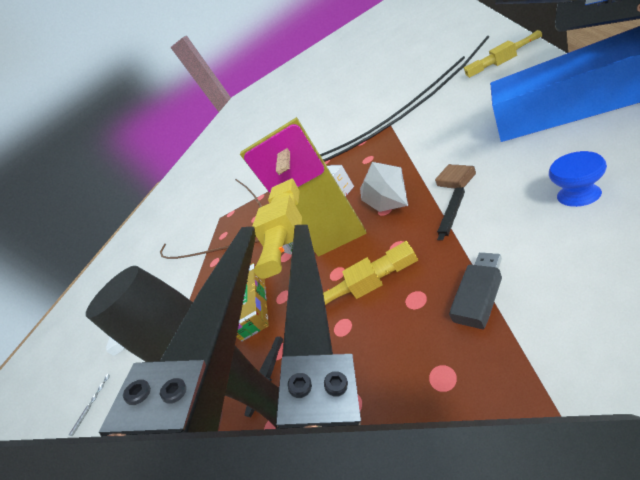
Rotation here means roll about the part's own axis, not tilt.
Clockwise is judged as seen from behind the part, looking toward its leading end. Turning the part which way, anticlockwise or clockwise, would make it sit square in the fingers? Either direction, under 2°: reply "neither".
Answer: Clockwise

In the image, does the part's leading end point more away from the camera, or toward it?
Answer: Away

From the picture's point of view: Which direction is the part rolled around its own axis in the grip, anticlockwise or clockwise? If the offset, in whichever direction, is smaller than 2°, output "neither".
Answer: Anticlockwise

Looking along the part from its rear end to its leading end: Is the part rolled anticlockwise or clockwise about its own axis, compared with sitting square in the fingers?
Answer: Anticlockwise
